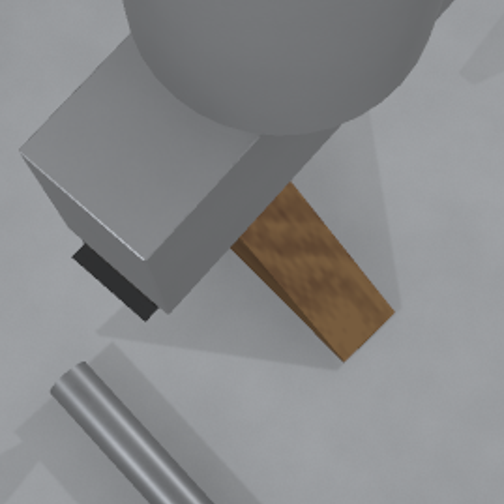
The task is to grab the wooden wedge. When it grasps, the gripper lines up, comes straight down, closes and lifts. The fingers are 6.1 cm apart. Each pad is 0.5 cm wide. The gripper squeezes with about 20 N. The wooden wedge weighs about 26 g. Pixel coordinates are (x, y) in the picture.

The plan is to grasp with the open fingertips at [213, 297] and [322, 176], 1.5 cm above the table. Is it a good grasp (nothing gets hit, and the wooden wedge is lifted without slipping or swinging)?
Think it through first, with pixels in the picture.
Way in: clear.
The fingers overlap it by 1.9 cm from their tips.
Width at the pads: 2.7 cm
Once gripped, the pads press on it head-on.
Weight: about 26 g
Center of mass: [284, 243], 0.6 cm horizontally from the middle of where it's gripped
The pads can hold that.
Answer: Yes
